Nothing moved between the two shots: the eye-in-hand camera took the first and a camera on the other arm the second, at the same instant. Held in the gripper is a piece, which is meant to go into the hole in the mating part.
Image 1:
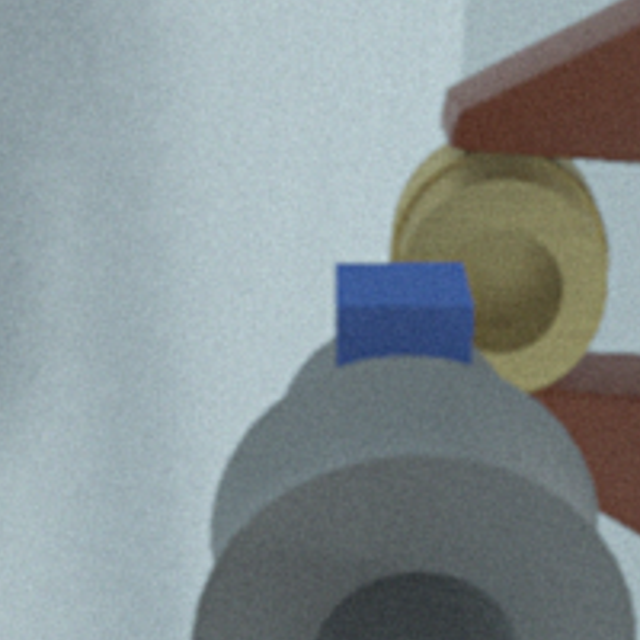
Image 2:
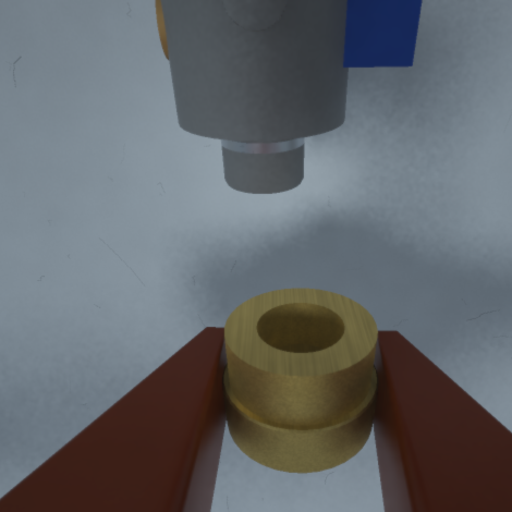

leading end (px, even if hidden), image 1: (394, 403)
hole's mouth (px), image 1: (502, 293)
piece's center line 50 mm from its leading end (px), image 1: (411, 607)
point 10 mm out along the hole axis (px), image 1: (505, 318)
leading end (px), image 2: (264, 180)
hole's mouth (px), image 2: (300, 325)
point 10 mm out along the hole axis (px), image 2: (301, 280)
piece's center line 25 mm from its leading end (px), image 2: (258, 19)
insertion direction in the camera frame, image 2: [0.01, 0.82, 0.57]
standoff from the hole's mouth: 24 mm
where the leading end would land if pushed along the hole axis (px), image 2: (268, 289)
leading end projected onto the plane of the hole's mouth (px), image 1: (397, 336)
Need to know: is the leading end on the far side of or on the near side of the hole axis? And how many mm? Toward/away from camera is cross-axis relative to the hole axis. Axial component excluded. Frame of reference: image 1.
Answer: far side, 5 mm
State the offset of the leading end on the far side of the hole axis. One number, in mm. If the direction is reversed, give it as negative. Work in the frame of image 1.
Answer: 5
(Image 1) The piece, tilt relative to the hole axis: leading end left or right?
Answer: left
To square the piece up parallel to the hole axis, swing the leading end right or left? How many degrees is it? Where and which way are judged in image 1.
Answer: right, 3°
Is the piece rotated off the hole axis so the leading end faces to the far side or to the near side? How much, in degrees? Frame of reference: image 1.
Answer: 0°
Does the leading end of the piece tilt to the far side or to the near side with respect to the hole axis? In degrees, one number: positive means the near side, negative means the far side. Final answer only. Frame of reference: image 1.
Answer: 0
